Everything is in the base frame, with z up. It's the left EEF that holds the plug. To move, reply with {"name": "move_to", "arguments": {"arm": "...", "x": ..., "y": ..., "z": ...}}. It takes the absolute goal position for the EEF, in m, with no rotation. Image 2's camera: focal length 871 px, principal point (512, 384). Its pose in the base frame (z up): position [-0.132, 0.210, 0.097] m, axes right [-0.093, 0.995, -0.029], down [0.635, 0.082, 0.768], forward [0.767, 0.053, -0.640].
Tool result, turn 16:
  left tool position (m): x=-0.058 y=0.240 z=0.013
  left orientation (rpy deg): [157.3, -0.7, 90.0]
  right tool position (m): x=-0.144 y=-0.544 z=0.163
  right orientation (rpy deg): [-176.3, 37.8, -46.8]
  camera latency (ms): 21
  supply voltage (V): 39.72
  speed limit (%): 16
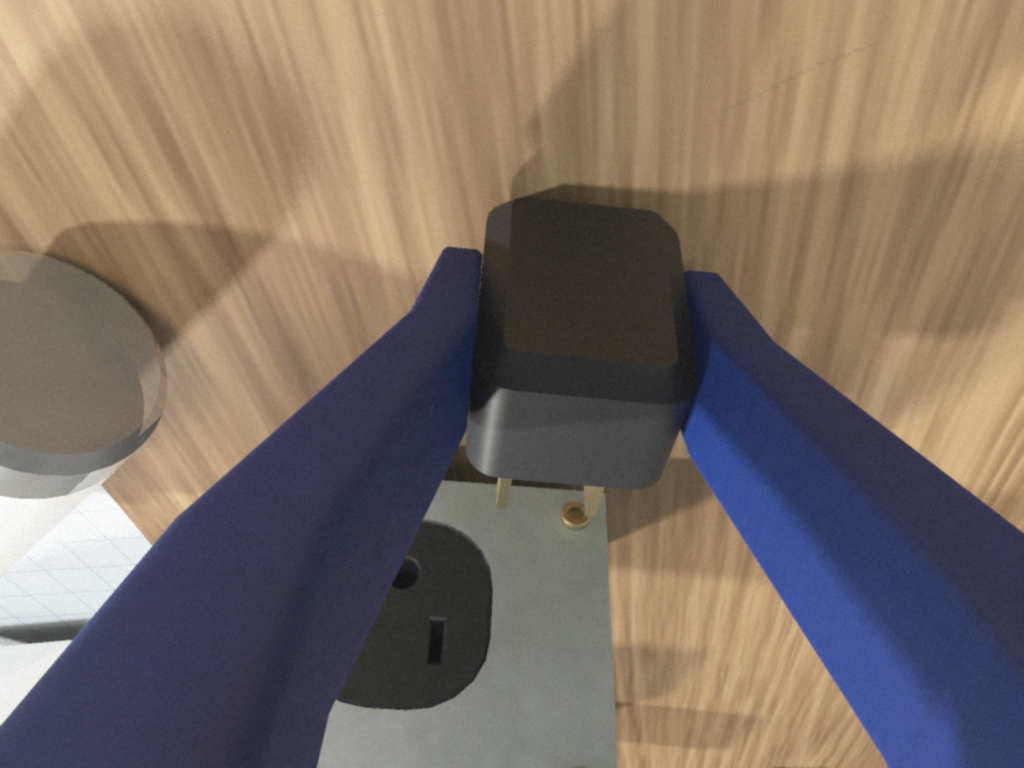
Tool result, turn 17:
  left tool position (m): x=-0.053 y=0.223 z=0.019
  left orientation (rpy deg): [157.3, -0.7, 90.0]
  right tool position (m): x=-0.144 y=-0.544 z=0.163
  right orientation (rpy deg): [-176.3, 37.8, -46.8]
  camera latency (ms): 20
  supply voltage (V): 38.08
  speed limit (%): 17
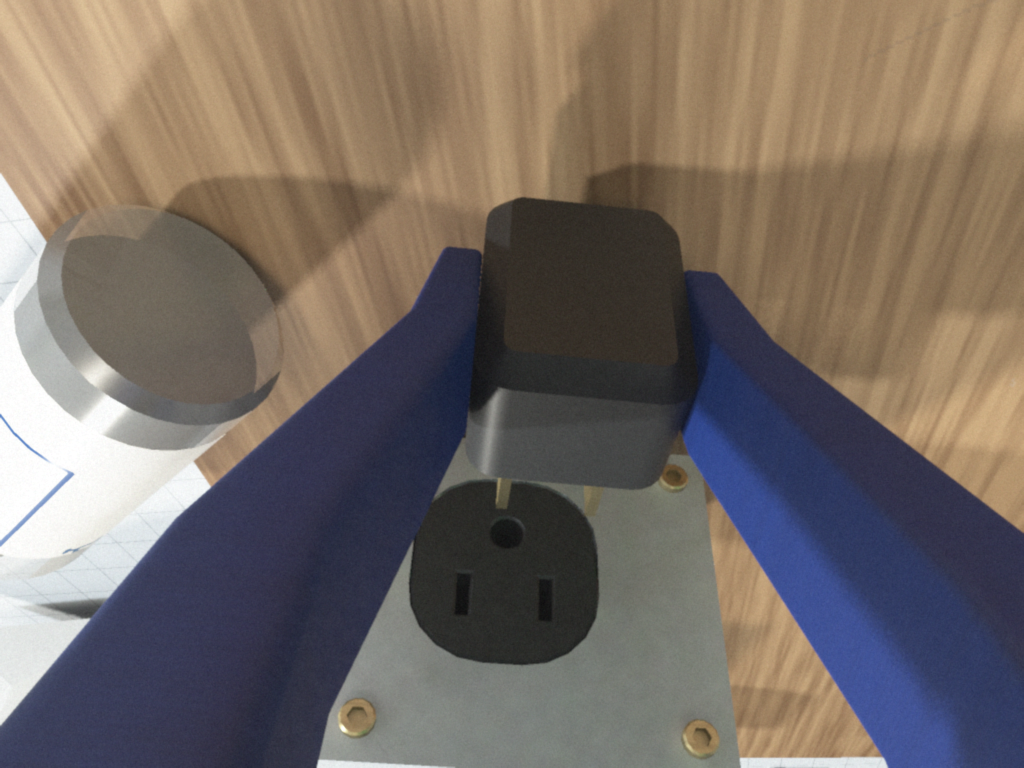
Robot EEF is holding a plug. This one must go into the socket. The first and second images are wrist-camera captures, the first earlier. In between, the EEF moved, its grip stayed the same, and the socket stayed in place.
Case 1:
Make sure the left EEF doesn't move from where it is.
{"name": "move_to", "arguments": {"arm": "left", "x": -0.053, "y": 0.223, "z": 0.019}}
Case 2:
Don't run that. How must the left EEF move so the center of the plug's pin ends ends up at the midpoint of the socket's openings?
{"name": "move_to", "arguments": {"arm": "left", "x": -0.038, "y": 0.219, "z": 0.028}}
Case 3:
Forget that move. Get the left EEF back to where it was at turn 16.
{"name": "move_to", "arguments": {"arm": "left", "x": -0.058, "y": 0.240, "z": 0.013}}
